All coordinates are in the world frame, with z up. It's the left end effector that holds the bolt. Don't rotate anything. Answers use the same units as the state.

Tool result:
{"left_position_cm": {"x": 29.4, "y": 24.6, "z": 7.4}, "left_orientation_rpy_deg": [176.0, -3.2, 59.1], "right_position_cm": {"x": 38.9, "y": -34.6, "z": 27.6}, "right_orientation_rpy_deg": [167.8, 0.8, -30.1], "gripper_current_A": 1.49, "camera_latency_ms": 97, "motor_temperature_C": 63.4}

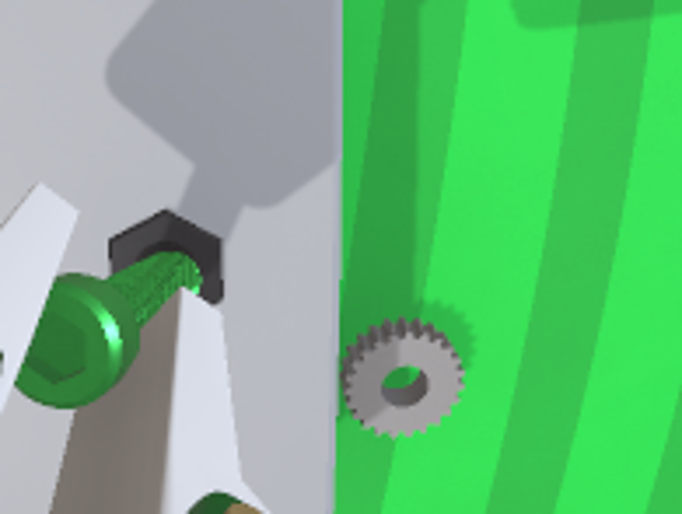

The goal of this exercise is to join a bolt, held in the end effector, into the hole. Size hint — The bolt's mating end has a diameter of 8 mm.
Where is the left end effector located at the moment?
{"x": 29.4, "y": 24.6, "z": 7.4}

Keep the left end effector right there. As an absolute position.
{"x": 29.4, "y": 24.6, "z": 7.4}
